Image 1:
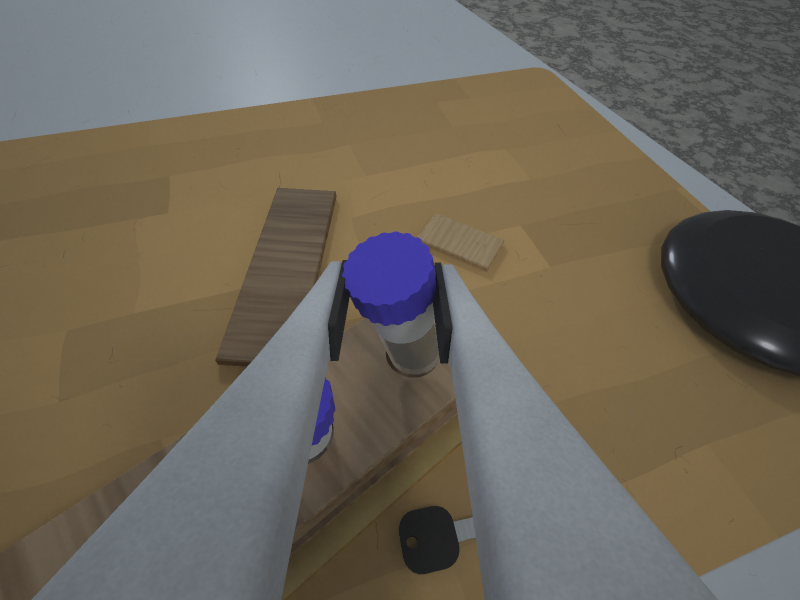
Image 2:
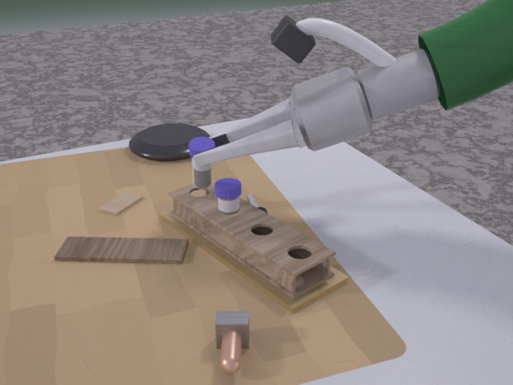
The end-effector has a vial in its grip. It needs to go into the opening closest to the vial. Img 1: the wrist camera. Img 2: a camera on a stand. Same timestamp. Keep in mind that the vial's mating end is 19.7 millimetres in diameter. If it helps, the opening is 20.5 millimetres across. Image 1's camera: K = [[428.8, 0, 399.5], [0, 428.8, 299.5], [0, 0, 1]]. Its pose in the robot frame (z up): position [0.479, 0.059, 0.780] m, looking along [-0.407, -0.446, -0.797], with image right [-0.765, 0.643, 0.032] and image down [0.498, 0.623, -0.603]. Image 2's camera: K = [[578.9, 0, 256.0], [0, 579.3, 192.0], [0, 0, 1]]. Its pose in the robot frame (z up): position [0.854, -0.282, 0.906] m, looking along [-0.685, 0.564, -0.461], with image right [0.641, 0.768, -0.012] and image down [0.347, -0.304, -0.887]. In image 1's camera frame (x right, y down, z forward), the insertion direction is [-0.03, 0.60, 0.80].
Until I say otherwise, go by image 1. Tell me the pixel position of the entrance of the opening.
[412, 353]

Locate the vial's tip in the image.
[416, 350]

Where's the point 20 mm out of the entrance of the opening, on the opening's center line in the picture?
[415, 323]

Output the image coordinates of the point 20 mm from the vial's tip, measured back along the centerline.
[406, 321]

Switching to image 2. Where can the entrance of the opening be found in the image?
[199, 191]

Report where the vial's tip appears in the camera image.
[202, 183]

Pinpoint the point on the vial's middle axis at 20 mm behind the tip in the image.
[202, 168]

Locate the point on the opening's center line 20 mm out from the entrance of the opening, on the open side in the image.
[198, 173]

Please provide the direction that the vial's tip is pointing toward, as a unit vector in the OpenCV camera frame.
[-0.04, 0.76, 0.65]

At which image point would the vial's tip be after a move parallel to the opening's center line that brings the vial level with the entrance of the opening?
[203, 191]

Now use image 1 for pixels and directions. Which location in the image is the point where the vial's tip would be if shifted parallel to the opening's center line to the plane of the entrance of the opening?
[415, 361]

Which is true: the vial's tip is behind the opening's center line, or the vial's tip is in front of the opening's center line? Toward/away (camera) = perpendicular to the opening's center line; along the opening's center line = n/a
In front

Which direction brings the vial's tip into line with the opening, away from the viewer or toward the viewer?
Away

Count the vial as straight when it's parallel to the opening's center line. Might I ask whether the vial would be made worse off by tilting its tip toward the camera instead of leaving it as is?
No

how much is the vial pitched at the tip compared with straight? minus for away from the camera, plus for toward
-5°

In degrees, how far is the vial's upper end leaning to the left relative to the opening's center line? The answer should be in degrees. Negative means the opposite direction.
12

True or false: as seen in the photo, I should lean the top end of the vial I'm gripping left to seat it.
False

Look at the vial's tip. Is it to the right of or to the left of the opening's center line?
Right

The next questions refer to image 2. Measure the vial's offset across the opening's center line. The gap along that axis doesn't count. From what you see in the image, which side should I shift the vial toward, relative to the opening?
The left

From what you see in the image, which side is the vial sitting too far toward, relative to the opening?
The right
